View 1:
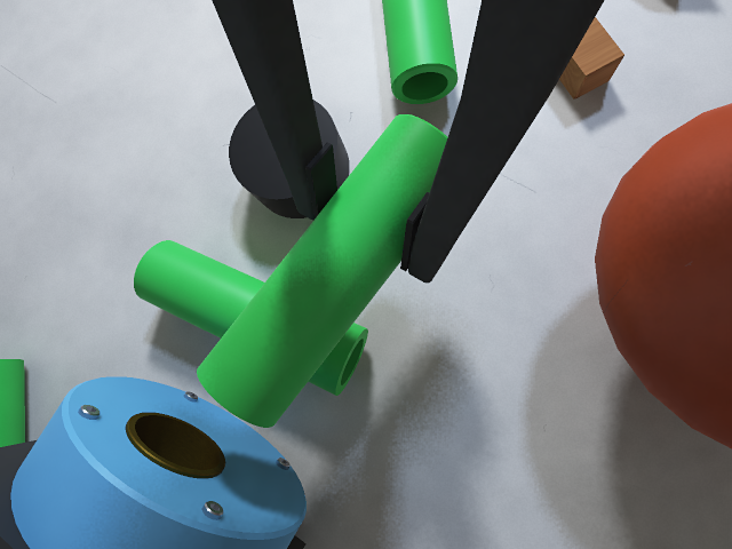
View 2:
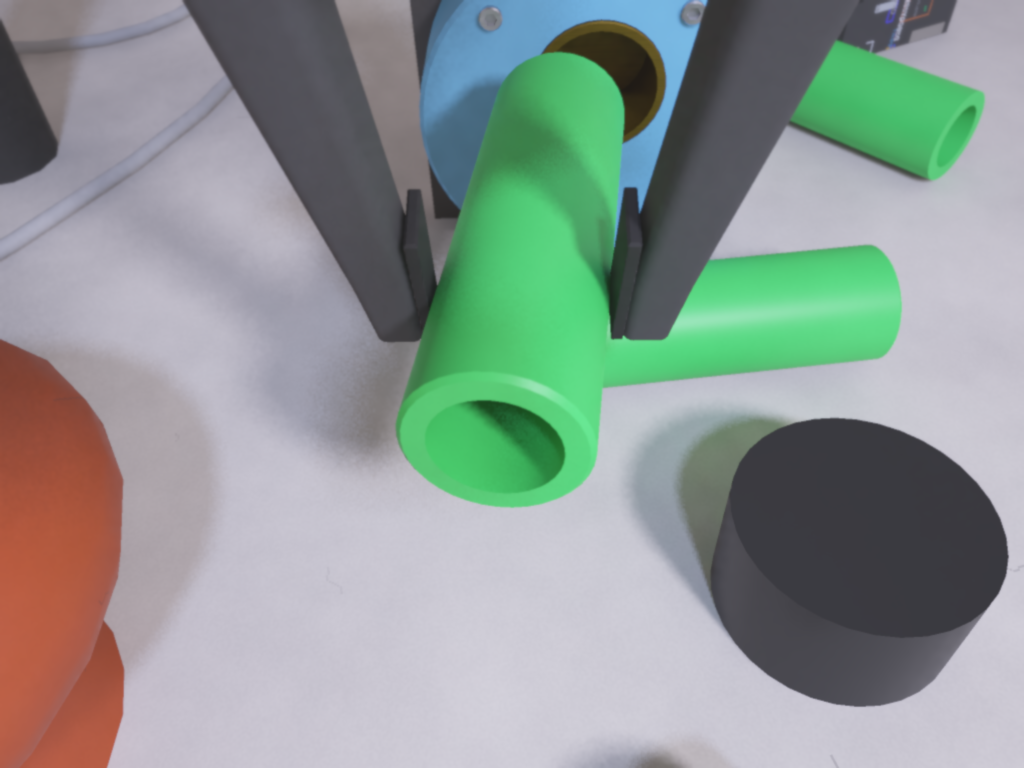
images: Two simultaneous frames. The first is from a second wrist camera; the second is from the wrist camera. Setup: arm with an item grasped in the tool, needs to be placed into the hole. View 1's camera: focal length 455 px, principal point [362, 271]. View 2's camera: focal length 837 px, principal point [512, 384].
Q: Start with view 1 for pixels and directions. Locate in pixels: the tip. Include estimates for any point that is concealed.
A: [237, 395]
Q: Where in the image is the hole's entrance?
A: [179, 441]
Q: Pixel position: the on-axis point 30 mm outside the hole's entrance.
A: [222, 370]
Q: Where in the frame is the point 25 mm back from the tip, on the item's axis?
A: [281, 338]
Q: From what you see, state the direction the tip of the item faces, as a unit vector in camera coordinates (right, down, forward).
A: [-0.61, 0.79, -0.04]
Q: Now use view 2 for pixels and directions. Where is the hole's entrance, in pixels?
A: [598, 89]
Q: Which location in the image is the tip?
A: [558, 116]
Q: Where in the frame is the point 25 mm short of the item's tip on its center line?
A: [548, 167]
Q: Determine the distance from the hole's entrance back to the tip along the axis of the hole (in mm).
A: 28
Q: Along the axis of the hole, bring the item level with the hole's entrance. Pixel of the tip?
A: [555, 67]
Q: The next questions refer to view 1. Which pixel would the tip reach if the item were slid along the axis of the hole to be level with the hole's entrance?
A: [194, 465]
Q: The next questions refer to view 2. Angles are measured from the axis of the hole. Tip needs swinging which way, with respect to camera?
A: Toward the camera.
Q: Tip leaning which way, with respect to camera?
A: Away from the camera.
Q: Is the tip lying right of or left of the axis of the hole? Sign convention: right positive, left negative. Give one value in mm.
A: -11
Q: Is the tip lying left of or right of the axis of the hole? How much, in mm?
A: 11 mm left
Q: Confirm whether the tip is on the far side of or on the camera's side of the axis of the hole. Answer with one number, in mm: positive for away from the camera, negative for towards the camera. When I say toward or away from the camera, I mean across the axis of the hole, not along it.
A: -9
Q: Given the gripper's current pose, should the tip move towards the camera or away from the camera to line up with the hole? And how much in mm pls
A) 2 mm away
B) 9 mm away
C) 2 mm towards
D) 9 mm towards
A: B
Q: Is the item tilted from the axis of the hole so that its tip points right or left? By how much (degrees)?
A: 7 degrees right
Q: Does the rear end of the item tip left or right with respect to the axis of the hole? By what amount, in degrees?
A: 7 degrees left
